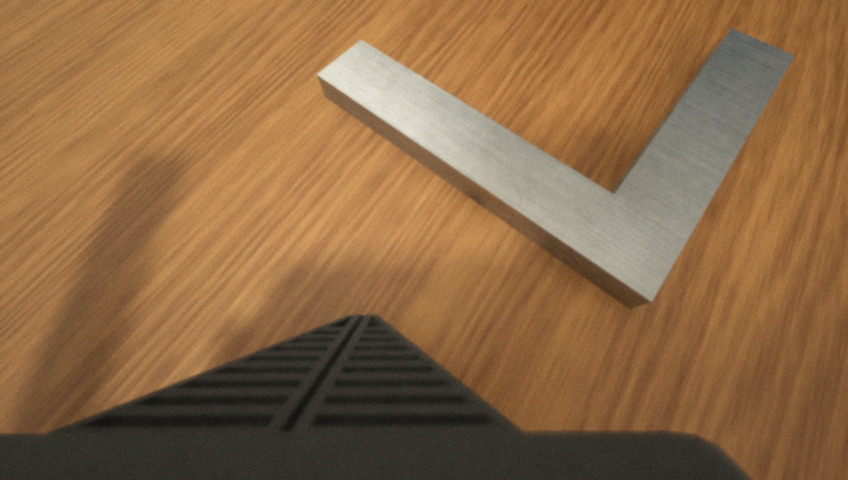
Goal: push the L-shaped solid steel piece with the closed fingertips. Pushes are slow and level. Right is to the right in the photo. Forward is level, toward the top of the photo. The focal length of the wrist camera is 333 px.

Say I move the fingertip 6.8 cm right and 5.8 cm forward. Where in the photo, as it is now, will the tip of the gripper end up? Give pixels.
(543, 174)

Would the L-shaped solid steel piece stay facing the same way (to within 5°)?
Yes
